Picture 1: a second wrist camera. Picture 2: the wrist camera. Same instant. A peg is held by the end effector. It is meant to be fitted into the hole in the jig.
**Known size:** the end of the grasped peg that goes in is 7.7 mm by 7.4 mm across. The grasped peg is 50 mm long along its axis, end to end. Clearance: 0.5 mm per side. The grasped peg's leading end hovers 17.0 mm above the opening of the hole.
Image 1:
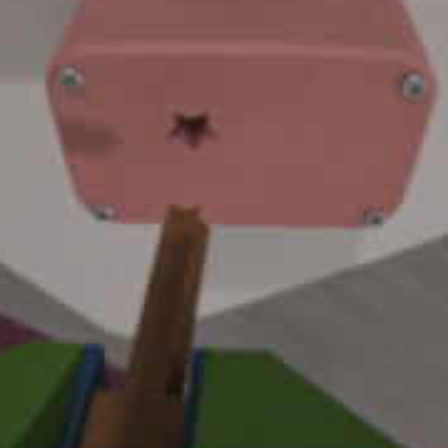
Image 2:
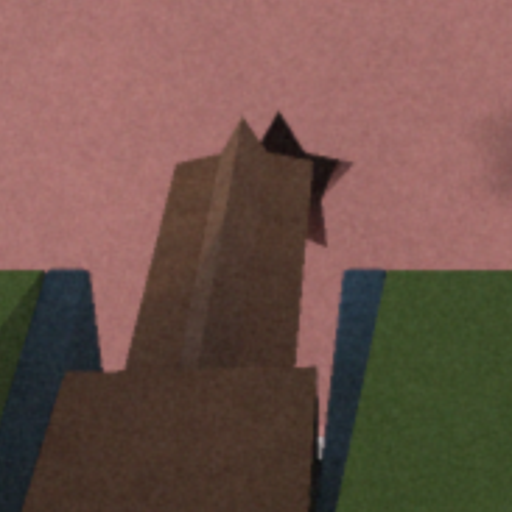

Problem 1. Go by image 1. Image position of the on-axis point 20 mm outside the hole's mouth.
(182, 220)
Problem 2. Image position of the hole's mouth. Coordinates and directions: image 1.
(191, 130)
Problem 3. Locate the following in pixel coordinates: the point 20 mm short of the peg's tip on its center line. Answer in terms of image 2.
(221, 330)
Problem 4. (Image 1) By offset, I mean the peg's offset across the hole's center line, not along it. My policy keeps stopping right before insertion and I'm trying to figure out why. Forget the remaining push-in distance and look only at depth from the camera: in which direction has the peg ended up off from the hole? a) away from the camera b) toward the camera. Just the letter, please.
a
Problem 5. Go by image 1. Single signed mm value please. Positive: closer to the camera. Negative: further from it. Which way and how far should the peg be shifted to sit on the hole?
3.8
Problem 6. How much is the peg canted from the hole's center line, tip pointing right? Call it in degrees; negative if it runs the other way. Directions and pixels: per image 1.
5
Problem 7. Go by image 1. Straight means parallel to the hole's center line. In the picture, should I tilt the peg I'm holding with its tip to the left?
Yes
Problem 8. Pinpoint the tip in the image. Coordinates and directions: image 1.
(186, 220)
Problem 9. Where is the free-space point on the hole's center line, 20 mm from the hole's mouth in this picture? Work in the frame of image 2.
(241, 260)
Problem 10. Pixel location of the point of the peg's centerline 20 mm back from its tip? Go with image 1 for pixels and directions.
(165, 319)
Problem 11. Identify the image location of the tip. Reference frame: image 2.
(245, 182)
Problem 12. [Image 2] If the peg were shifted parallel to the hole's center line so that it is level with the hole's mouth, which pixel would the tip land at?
(277, 128)
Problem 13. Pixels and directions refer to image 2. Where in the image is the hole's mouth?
(280, 186)
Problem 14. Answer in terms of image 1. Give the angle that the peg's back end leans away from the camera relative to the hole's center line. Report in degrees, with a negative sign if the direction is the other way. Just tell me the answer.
-9
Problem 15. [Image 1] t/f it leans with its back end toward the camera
true
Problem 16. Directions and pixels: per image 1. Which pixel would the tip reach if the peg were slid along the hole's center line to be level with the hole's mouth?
(193, 147)
